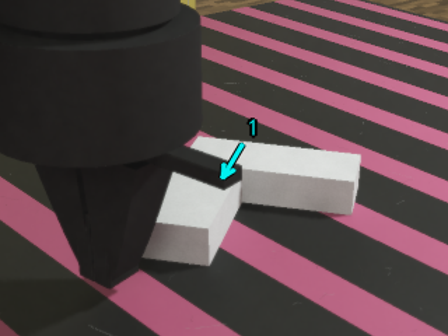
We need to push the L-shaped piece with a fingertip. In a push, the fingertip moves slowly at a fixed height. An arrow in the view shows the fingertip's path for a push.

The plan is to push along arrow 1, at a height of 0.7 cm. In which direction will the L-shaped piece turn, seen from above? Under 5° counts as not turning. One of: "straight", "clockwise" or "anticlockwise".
anticlockwise
